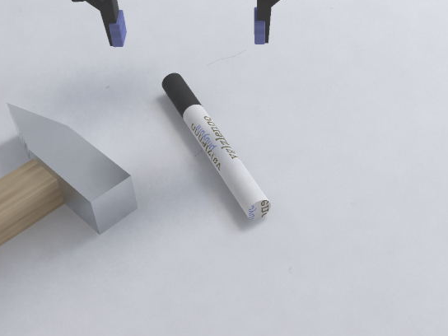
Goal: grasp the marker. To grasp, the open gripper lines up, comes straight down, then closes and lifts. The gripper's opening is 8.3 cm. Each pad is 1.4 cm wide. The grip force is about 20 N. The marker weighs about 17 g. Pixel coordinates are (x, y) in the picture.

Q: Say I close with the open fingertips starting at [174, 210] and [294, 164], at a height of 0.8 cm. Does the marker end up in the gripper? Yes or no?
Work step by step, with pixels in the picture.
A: Way in: clear.
The fingers overlap it by 0.8 cm from their tips.
Width at the pads: 1.6 cm
Once gripped, the pads press on it head-on.
Weight: about 17 g
Center of mass: [211, 139], 4.7 cm horizontally from the middle of where it's gripped
The pads can hold that.
Answer: Yes
